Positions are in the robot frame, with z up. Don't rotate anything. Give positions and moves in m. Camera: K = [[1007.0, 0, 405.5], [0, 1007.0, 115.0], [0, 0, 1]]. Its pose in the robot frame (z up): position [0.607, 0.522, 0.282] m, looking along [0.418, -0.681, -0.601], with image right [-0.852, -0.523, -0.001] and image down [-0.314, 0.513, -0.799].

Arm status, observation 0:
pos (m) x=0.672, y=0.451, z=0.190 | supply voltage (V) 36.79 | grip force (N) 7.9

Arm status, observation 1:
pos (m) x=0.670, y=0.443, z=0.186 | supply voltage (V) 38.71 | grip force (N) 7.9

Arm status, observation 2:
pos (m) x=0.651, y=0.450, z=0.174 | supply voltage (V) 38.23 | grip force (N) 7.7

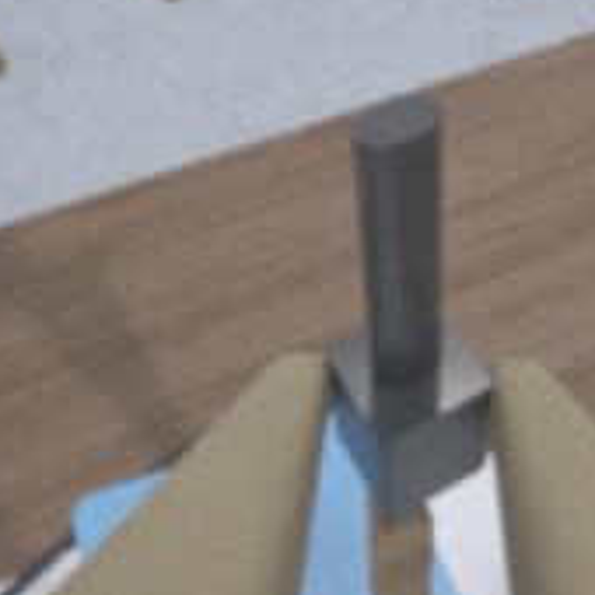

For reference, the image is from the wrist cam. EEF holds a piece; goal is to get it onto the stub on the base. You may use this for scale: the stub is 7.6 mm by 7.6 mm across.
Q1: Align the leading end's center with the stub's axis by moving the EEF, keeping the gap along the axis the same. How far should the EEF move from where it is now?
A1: x=0.000, y=0.002, z=0.000
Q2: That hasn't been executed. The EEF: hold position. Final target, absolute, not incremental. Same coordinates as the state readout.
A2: x=0.651, y=0.450, z=0.174
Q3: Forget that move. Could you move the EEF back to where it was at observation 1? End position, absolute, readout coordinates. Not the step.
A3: x=0.670, y=0.443, z=0.186
